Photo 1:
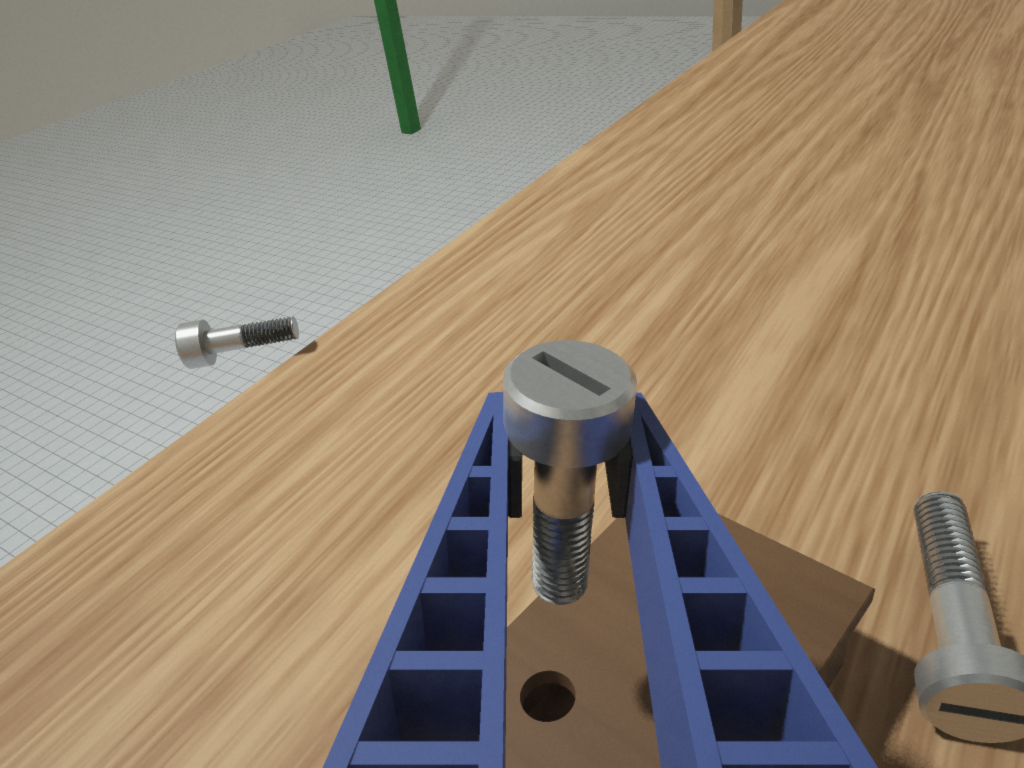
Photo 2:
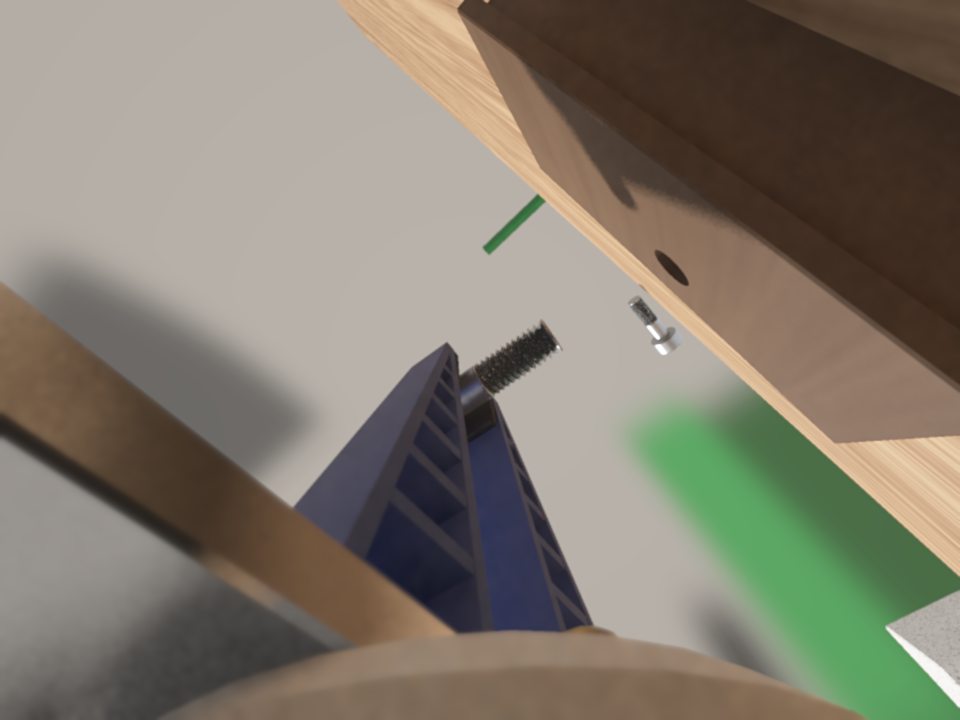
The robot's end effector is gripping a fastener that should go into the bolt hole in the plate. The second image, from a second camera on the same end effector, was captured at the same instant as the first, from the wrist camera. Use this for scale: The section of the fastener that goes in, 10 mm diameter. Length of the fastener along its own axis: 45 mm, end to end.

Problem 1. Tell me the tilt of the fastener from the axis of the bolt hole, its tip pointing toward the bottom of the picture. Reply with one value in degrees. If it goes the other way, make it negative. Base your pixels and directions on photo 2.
+6

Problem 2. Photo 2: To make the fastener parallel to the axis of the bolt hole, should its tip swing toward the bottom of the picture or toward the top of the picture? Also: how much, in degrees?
6° up

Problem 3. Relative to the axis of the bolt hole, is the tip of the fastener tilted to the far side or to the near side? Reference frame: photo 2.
Far side

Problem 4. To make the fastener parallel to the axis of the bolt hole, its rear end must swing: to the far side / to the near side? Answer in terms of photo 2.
Far side
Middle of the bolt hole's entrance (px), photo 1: [547, 695]
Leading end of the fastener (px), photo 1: [559, 583]
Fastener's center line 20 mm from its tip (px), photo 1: [563, 501]
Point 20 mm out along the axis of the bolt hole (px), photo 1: [537, 633]
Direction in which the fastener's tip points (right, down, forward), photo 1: [0.00, 0.81, 0.59]
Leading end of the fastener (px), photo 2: [552, 334]
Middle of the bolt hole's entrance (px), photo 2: [671, 268]
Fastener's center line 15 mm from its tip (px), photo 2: [503, 367]
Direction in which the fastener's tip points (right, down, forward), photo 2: [0.81, -0.56, -0.21]
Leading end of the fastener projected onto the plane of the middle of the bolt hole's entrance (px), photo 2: [653, 249]
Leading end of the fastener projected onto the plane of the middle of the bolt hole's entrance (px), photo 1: [572, 681]

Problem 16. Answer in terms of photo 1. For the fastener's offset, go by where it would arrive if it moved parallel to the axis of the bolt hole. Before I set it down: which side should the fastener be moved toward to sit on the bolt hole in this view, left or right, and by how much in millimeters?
Left, 5 millimeters
